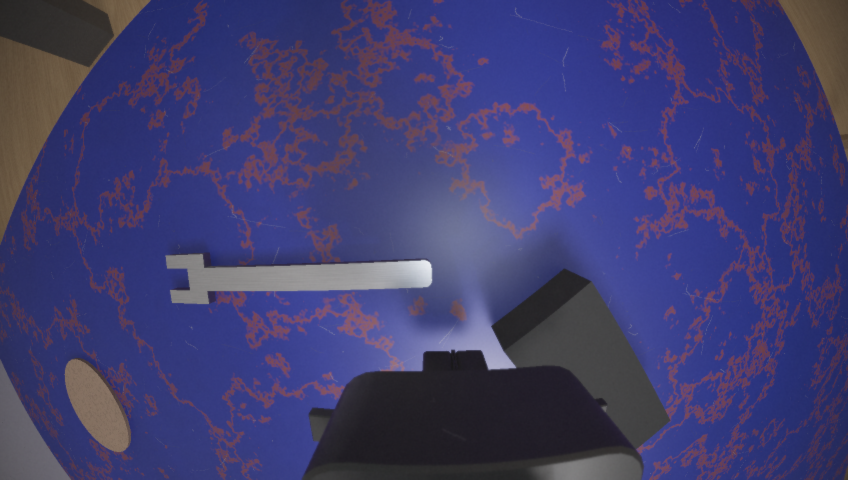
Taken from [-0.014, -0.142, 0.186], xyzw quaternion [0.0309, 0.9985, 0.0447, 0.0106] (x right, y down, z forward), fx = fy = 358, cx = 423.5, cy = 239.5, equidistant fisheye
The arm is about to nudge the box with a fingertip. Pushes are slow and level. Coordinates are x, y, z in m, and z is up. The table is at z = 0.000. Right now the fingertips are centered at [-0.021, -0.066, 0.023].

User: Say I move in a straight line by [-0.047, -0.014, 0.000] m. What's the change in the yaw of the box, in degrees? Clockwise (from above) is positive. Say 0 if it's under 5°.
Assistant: 26

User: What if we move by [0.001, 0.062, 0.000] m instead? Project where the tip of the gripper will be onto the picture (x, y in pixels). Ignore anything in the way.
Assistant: [454, 458]
